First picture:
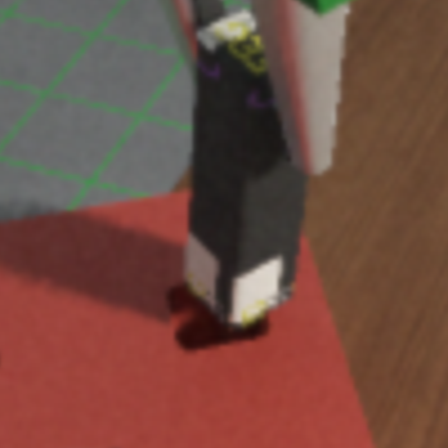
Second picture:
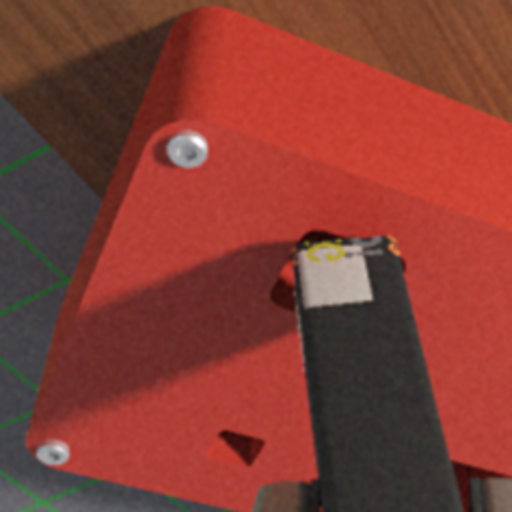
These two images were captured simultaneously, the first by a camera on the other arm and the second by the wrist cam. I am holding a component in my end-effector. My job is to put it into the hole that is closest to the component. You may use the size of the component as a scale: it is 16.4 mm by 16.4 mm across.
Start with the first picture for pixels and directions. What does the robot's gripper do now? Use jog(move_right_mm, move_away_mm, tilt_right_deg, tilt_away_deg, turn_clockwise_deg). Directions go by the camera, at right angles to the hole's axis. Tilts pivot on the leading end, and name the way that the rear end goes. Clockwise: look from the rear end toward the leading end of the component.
jog(-4.6, -1.4, -6, 4, 26)
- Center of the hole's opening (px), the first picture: (217, 310)
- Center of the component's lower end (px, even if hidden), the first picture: (239, 290)
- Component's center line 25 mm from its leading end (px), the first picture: (247, 202)
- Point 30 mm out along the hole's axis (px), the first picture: (207, 199)
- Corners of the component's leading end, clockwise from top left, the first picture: (187, 283), (246, 252), (291, 297), (232, 330)
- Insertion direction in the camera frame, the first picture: [-0.03, 0.74, 0.67]
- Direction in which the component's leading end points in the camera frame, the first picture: [-0.15, 0.70, 0.69]
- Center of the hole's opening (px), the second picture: (337, 281)
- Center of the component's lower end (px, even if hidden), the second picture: (345, 276)
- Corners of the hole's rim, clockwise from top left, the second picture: (307, 224), (413, 260), (364, 333), (264, 302)
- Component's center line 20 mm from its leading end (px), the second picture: (361, 362)
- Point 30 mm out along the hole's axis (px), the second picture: (338, 422)
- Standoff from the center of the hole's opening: 3.8 mm
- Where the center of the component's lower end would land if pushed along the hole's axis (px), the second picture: (345, 260)
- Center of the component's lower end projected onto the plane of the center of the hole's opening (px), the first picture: (240, 303)
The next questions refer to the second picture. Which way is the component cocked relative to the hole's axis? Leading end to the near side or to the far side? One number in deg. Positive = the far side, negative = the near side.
3
